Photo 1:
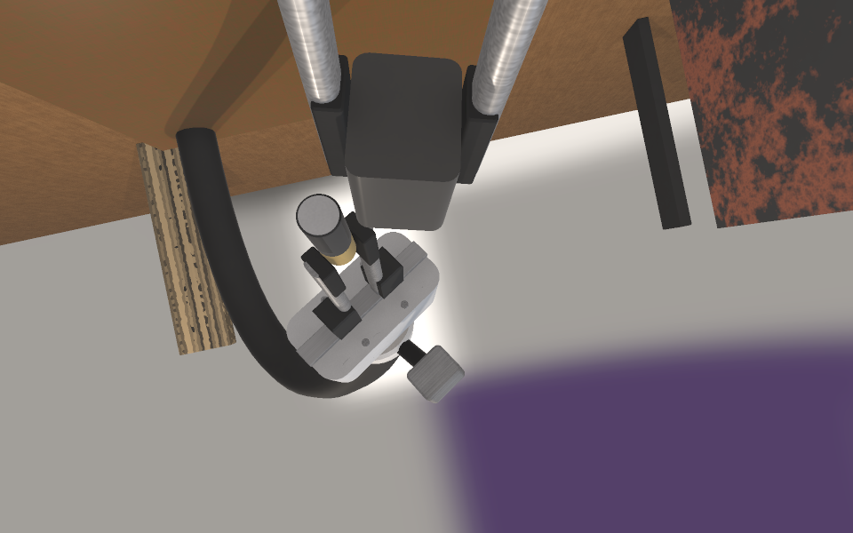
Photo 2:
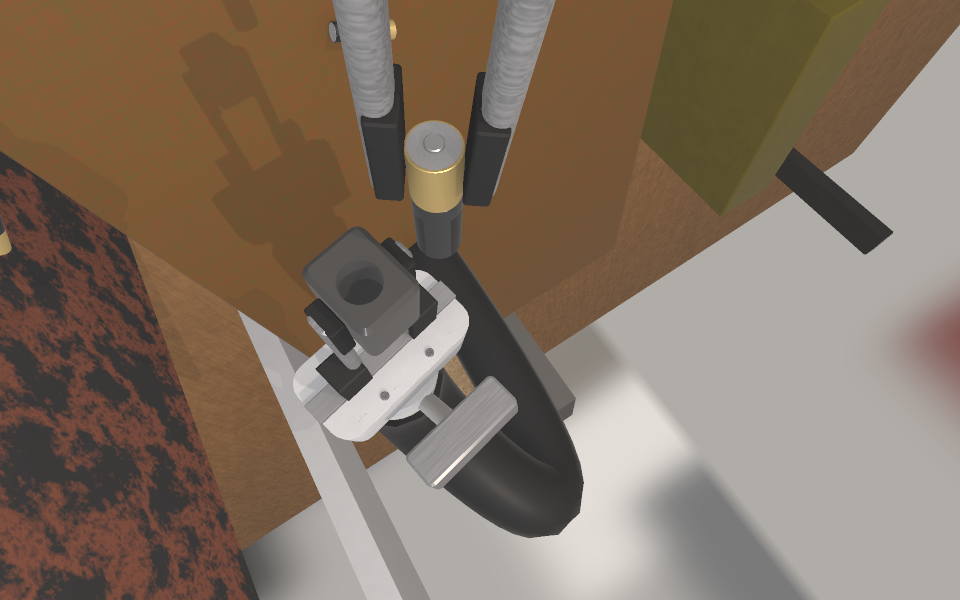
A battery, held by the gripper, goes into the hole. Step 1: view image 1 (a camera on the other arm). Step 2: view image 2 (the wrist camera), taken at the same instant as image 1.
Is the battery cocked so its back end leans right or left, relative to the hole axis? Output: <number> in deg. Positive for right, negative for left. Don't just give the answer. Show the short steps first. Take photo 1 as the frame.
Tip at [318, 215]
50 mm back along its center line: [339, 249]
If it were straight, that would be at [337, 256]
The difference has a component of 3.2 px right
At about 2.42 px/mm, that's 3.2 / 2.42 = 1.3 mm
Its back end leans asin(1.3 / 50) = 1° that way, so its tip points left
Answer: 1
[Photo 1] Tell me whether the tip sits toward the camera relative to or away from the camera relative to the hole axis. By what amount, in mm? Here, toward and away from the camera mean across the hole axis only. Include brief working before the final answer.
Photo 1: tip at [318, 215], hole at [405, 185]
Photo 2: tip at [439, 238], hole at [359, 282]
Let g be the gap along the axis, d the offset away from photo 1's camera, and s the offset to the right in photo 1
s ≈ -28.0 mm
In photo 1 it looks 11.3 mm out along the axis: 0.4 g - 0.89 d - 0.22 s = 11.3
In photo 2 it looks 5.1 mm out along the axis: 0.33 g + 0.93 d - 0.18 s = 5.1
Solving: g = 7.3 mm, d = -2.5 mm
Answer: Toward, 2.5 mm
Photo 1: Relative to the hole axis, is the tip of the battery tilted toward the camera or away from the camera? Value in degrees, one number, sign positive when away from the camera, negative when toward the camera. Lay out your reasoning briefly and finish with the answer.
Tip at [318, 215]
50 mm back along its center line: [339, 249]
If it were straight, that would be at [337, 256]
The difference has a component of 6.8 px away from the camera
At about 2.3 px/mm, that's 6.8 / 2.3 = 3.0 mm
Its back end leans asin(3.0 / 50) = 3° that way, so its tip points toward the camera
Answer: -3
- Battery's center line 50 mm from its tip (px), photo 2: [434, 145]
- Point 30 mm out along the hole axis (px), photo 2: [347, 246]
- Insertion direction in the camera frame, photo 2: [-0.11, 0.28, 0.95]
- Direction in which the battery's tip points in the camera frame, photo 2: [-0.05, 0.32, 0.95]
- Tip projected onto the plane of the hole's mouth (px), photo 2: [438, 247]
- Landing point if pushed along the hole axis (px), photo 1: [314, 207]
